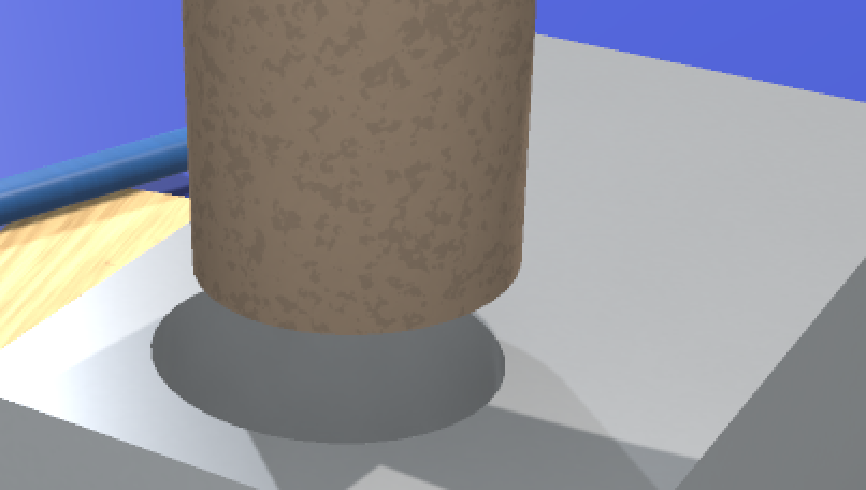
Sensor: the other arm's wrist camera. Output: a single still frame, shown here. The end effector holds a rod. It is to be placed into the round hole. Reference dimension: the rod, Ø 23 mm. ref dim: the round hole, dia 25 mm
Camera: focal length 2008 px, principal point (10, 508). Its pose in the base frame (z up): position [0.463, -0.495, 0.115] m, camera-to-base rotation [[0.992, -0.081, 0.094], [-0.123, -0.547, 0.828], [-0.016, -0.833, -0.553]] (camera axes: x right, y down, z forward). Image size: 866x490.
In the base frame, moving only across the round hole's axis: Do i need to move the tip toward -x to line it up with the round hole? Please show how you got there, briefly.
Move to the right ≈ -1.4 mm, along [0.96, -0.29, 0.00]
Move away from the viewer ≈ -3.6 mm, along [0.29, 0.96, 0.00]
x: -1.4 × 0.96 + -3.6 × 0.29 = -2.4 mm
=> Yes

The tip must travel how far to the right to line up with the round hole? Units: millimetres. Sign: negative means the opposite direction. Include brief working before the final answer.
Tip at (354, 256), round hole at (326, 351)
Gap along the axis ≈ 5.8 mm
Pushed straight in, it lands at (348, 328)
Its miss has a component of 20.1 px to the right
Scale that way ≈ 14.09 px/mm
Offset = 20.1 / 14.09 = 1.4 mm
=> -1.4

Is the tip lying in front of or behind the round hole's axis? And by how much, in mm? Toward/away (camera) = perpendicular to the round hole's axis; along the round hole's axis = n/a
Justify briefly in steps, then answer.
Tip at (354, 256), round hole at (326, 351)
Gap along the axis ≈ 5.8 mm
Pushed straight in, it lands at (348, 328)
Its miss has a component of 24.1 px away from the viewer
Scale that way ≈ 6.68 px/mm
Offset = 24.1 / 6.68 = 3.6 mm
=> Behind, 3.6 mm

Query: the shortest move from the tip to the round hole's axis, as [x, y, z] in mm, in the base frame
[-2.4, -3.0, 0.0]

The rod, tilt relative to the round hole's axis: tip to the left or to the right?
Right

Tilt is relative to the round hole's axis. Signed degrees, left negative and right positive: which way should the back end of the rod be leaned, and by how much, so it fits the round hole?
+4°

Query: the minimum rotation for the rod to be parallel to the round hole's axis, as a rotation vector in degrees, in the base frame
[1, 4, 0]

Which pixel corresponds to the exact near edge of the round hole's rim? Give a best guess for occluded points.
(318, 442)
